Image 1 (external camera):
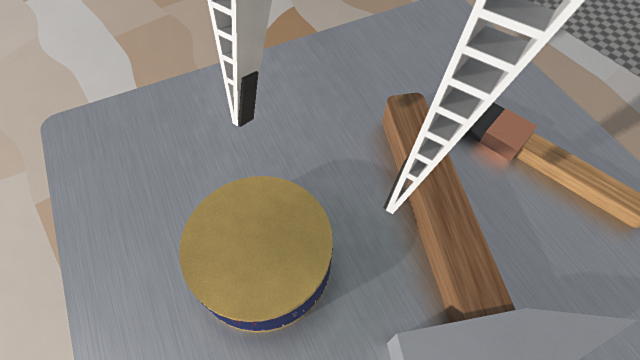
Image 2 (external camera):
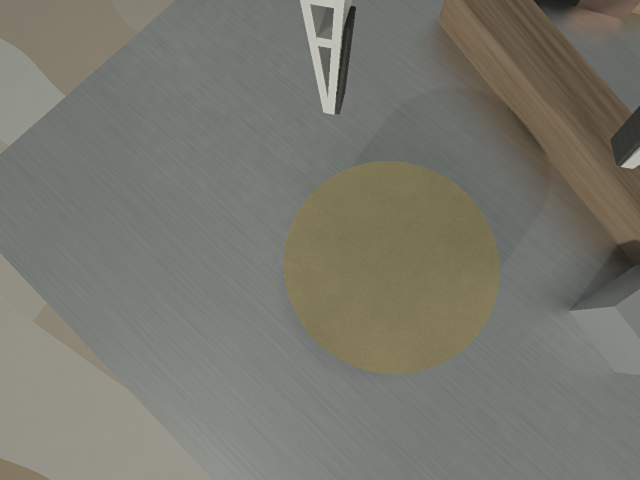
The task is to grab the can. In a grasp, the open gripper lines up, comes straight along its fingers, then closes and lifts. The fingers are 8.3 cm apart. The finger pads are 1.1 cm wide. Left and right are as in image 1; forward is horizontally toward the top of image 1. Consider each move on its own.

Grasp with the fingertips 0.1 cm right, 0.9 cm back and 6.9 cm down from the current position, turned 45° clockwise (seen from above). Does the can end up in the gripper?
No

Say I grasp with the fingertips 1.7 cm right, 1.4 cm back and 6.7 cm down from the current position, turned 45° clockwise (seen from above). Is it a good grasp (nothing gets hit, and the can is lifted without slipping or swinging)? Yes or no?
No
